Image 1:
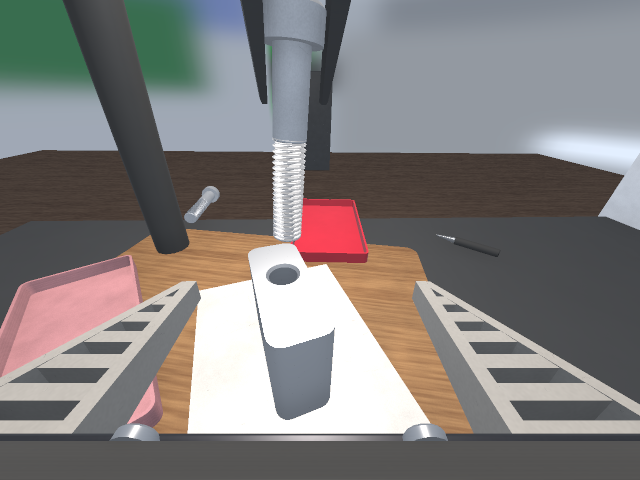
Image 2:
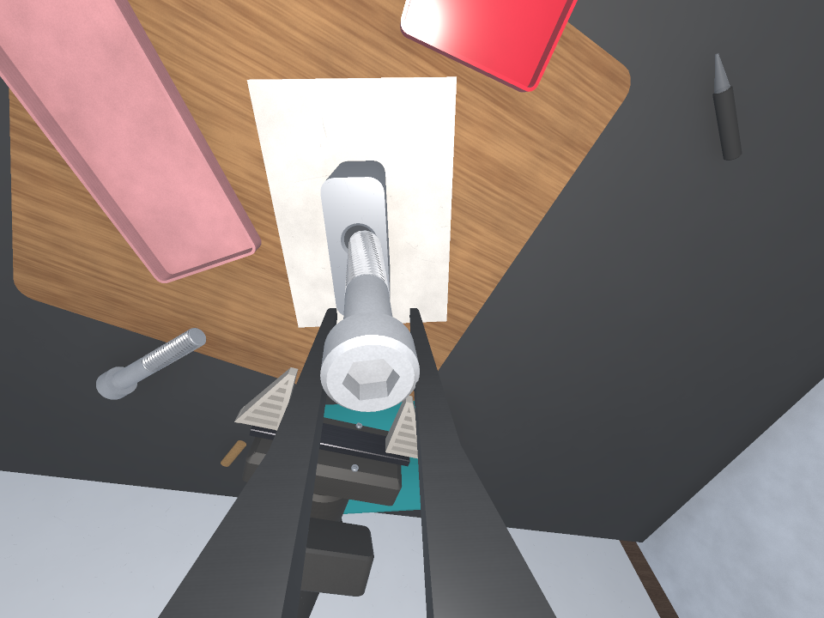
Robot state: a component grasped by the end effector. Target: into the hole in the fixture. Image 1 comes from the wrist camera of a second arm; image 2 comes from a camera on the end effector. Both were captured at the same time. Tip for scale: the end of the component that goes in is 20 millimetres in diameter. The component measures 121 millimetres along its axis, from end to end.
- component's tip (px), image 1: (287, 235)
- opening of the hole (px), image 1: (283, 273)
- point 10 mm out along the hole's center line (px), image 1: (282, 262)
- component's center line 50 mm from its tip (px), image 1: (289, 162)
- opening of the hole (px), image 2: (359, 241)
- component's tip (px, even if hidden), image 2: (364, 245)
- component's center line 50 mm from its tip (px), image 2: (366, 281)
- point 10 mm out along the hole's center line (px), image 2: (358, 246)
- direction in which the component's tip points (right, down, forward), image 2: [-0.13, -0.50, 0.86]
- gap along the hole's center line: 28 mm
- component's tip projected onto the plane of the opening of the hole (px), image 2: (367, 231)
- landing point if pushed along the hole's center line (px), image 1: (289, 267)
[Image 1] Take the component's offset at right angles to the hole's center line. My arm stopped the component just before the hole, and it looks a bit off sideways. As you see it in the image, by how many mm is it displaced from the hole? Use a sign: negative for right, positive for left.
-5 mm
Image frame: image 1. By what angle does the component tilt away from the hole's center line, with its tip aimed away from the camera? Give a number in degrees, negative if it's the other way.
-1
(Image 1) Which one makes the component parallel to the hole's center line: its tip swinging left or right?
right
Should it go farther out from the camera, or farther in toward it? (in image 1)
Farther in toward the camera, 7 mm.
